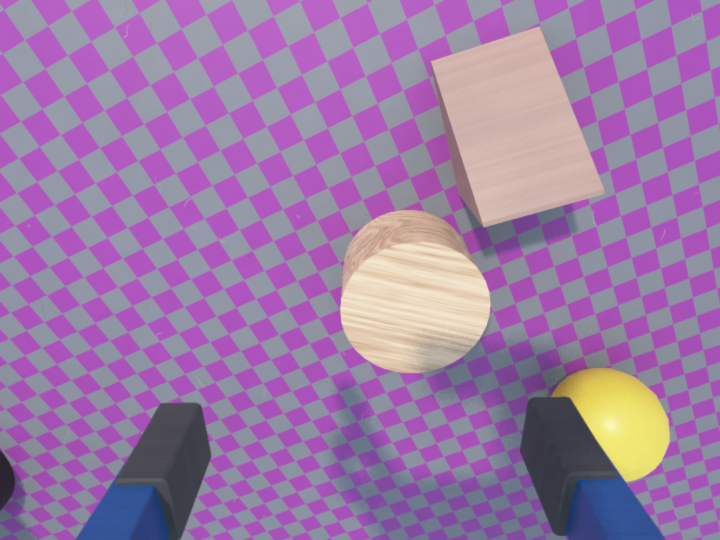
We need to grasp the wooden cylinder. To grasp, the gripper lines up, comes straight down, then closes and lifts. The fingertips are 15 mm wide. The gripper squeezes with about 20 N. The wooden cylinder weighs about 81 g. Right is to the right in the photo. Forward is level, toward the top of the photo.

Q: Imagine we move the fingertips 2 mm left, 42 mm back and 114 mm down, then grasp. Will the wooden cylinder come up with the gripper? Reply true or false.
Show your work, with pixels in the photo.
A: Open fingertips: (280, 330) and (434, 328)
Their height above the table: 12 mm
Way in: a finger hits the wooden cylinder at (466, 346).
Answer: false
